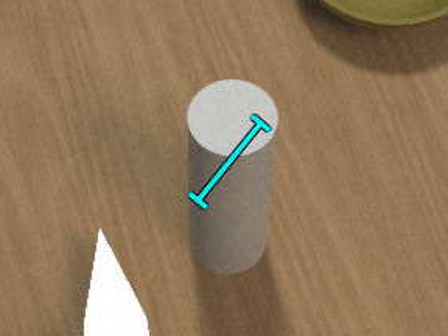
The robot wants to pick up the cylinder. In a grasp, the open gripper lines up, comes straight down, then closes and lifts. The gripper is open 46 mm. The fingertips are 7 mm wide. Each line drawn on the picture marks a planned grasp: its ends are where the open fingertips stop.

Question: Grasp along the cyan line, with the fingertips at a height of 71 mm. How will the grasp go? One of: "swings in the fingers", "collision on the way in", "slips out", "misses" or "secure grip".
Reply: secure grip
